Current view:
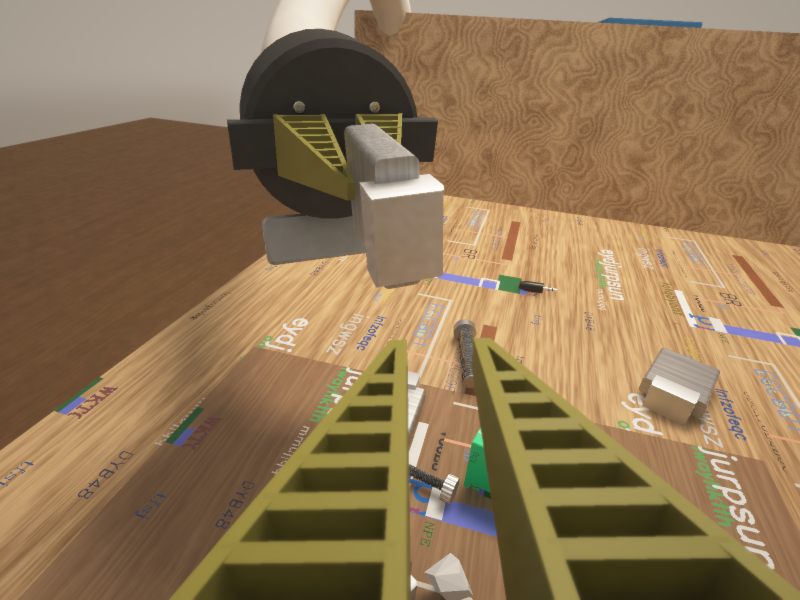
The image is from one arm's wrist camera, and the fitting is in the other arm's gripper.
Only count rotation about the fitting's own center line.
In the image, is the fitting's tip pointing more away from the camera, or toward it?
Toward

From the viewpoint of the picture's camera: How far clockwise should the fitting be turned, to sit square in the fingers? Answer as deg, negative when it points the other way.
5

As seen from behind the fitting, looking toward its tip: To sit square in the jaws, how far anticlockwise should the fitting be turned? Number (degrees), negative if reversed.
5

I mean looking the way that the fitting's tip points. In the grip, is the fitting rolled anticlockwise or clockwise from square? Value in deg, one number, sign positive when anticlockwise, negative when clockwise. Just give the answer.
-5
